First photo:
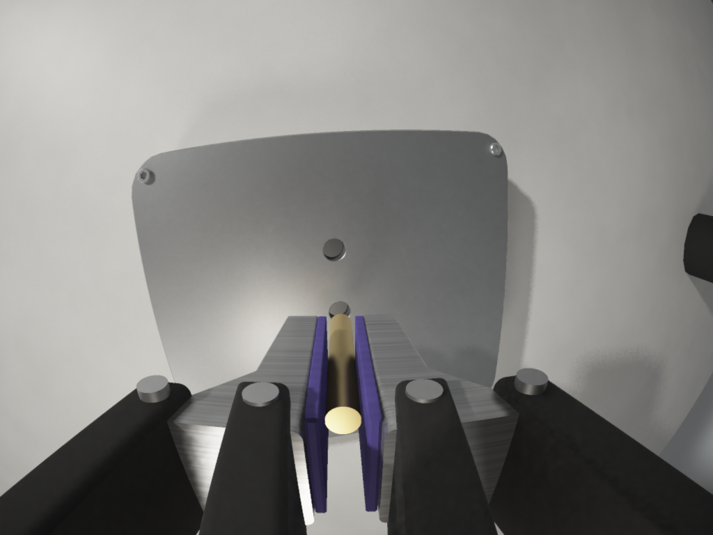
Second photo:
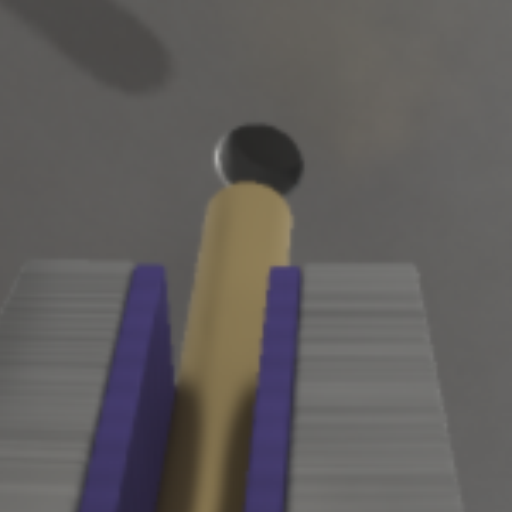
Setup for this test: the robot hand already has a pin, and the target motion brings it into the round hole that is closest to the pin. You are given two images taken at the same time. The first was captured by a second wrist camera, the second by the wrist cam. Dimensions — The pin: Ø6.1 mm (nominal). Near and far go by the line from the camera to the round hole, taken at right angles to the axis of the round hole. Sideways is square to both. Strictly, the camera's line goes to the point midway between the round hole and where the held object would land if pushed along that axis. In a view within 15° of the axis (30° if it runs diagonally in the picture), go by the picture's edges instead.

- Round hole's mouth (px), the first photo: (340, 312)
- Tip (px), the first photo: (340, 324)
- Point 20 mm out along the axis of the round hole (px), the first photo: (353, 342)
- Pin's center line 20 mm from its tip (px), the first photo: (341, 358)
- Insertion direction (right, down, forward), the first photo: [-0.21, -0.25, 0.95]
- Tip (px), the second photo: (248, 219)
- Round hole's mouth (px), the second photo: (259, 163)
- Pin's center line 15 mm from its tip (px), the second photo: (232, 343)
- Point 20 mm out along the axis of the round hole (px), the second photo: (191, 306)
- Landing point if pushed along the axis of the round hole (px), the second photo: (274, 163)
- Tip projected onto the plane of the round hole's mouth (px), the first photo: (336, 312)
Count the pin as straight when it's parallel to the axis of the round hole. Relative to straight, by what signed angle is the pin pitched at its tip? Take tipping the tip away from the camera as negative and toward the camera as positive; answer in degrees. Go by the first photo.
-4°
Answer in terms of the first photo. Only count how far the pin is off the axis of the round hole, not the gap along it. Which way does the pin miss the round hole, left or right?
left
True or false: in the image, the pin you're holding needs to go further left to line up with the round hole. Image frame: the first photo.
False
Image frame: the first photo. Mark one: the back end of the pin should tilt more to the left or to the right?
right
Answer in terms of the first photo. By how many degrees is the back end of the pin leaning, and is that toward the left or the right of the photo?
8°, toward the left.
